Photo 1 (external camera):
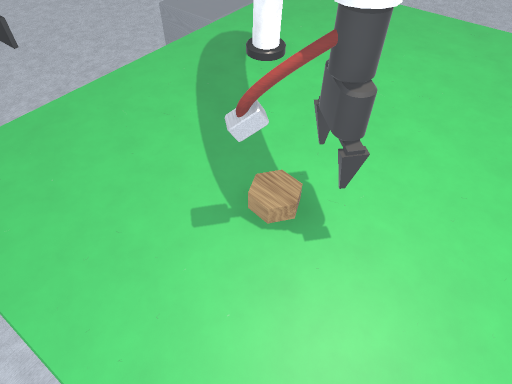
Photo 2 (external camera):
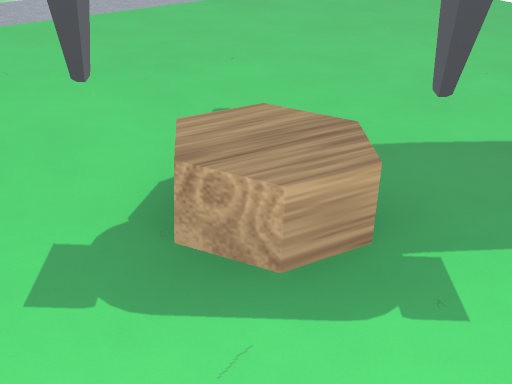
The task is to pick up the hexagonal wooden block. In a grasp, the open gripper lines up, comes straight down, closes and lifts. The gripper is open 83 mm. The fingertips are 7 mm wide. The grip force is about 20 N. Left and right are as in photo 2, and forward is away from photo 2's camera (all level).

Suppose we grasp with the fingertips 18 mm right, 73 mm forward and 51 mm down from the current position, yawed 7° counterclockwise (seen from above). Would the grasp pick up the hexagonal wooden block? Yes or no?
No
